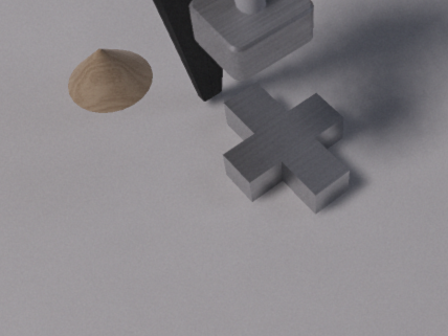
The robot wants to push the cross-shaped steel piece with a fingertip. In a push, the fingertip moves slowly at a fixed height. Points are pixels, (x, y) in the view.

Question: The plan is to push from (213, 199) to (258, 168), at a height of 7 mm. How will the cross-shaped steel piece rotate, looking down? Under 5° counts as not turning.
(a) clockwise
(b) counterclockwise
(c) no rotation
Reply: c
